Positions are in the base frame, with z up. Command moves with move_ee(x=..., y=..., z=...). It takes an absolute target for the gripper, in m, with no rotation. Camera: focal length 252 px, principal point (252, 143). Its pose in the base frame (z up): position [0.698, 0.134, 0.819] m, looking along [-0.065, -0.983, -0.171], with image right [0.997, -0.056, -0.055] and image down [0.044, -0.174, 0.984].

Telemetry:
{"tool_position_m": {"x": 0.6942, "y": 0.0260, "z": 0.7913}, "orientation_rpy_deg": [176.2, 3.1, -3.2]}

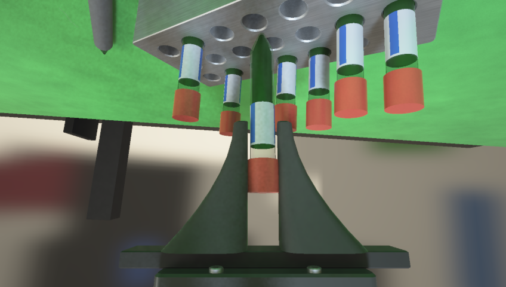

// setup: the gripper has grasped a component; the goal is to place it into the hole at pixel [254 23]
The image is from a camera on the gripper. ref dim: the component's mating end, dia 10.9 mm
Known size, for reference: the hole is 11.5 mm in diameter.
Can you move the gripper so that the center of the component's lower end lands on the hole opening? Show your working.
Now at {"x": 0.6942, "y": 0.0260, "z": 0.7913}
Move by {"x": -0.0032, "y": 0.0069, "z": -0.0012}
x: 0.6942 - 0.0032 = 0.6910
y: 0.0260 + 0.0069 = 0.0329
z: 0.7913 - 0.0012 = 0.7901
Answer: move_ee(x=0.6910, y=0.0329, z=0.7901)
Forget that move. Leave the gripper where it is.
move_ee(x=0.6942, y=0.0260, z=0.7913)
